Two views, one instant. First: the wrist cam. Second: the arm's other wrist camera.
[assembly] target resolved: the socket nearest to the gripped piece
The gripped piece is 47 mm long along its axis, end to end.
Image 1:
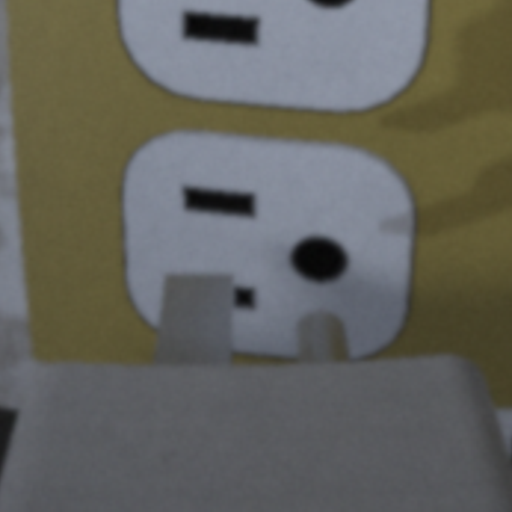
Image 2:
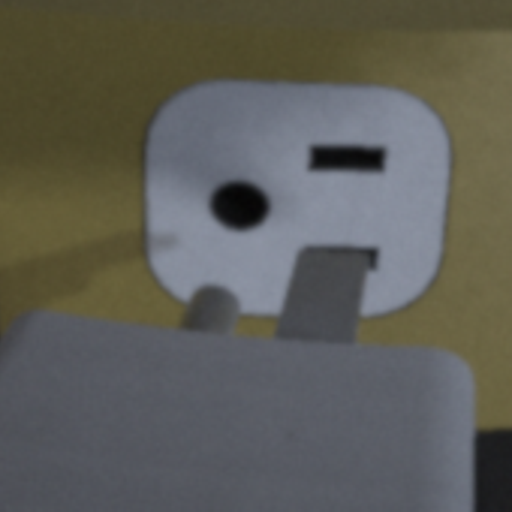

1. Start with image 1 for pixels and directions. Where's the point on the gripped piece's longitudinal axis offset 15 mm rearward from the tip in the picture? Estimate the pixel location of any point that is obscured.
(260, 427)
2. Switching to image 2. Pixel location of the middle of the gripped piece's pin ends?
(279, 307)
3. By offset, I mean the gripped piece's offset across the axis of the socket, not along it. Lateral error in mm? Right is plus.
-2 mm
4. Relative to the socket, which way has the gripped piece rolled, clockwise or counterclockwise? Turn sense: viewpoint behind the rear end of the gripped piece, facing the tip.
Counterclockwise
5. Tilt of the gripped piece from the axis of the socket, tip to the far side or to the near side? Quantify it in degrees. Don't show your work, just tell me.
0°
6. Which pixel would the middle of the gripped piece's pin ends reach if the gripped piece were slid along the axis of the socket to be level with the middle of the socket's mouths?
(280, 220)
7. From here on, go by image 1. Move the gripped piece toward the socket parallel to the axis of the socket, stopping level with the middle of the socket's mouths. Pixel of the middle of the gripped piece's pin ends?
(280, 244)
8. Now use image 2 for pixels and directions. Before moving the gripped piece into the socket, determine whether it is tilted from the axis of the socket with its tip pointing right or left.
Right
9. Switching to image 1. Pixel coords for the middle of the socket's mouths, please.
(265, 254)
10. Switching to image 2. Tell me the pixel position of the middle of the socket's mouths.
(295, 208)
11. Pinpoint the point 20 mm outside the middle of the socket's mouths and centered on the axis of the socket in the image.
(297, 314)
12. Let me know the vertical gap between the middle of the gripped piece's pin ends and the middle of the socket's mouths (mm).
17 mm
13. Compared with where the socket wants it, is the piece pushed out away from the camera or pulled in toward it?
Pushed out
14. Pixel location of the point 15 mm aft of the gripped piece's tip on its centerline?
(250, 404)
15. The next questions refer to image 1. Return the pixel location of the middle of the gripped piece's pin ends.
(258, 329)
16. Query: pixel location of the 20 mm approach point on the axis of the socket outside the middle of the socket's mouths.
(236, 360)
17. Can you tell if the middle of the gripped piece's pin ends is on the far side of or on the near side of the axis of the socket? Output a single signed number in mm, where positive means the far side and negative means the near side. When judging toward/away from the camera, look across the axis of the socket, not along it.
-2
